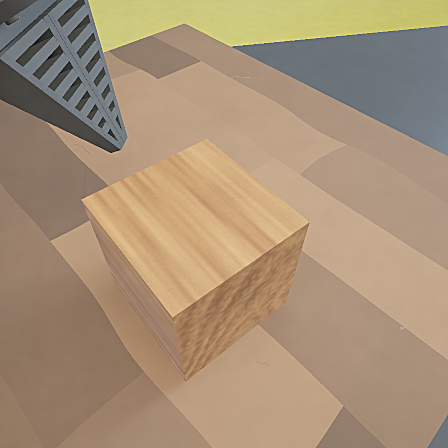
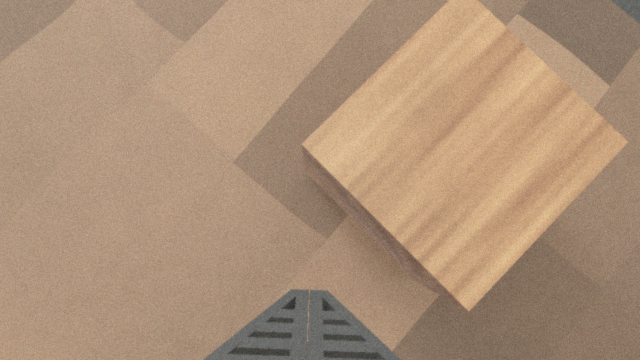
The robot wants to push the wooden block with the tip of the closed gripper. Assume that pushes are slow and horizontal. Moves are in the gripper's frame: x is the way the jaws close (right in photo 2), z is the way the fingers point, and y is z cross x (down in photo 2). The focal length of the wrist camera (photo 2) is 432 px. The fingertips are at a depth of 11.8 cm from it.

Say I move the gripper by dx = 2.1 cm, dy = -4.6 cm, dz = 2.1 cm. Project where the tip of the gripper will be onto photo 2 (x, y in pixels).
(391, 121)

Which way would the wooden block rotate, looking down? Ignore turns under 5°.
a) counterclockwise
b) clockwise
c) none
b
